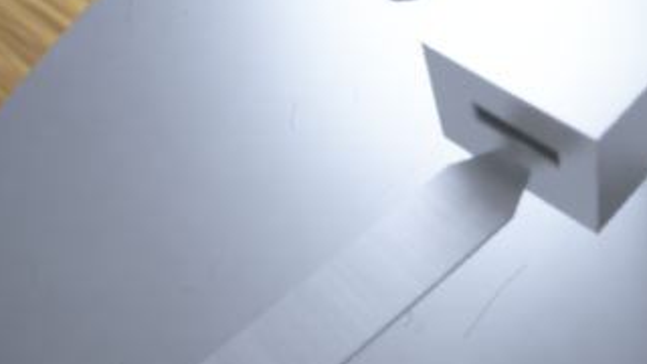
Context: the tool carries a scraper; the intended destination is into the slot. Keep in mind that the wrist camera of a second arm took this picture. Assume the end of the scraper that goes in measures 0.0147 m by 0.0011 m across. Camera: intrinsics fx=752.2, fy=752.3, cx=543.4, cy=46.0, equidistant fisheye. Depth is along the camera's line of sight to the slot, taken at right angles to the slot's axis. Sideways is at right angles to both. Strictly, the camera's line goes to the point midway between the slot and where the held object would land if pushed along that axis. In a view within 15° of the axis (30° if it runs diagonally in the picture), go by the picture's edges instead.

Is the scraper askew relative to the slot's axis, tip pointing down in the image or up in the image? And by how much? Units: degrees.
down, 3°
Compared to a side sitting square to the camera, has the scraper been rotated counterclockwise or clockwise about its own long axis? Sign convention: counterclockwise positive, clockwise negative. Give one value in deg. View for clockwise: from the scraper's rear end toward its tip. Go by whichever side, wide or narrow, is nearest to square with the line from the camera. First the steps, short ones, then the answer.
Across its tip, its midline runs from (500, 149) to (531, 171)
Square to the camera, that would run from (501, 143) to (529, 176)
So it's rolled about 31° counterclockwise
=> 31
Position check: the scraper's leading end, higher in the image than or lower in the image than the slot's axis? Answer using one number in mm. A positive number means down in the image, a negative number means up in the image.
3.0
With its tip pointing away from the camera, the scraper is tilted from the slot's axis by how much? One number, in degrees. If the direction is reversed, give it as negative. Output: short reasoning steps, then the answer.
If it were straight, the scraper would be seen about 65° from end-on
It's seen about 67° from end-on
Its rear end leans 67 - 65 = 2° away from the camera, so its tip points toward the camera
=> -2
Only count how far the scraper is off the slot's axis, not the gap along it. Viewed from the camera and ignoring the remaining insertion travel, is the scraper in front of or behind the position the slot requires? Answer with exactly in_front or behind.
behind
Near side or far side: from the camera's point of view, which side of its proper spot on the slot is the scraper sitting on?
Far side
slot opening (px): (514, 134)
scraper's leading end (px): (515, 160)
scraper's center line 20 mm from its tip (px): (423, 238)
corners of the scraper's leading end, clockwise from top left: (499, 148), (531, 170), (531, 172), (500, 150)
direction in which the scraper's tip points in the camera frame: [0.68, -0.53, 0.50]
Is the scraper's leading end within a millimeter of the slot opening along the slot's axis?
yes
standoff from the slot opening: 0.4 mm
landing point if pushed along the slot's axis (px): (517, 158)
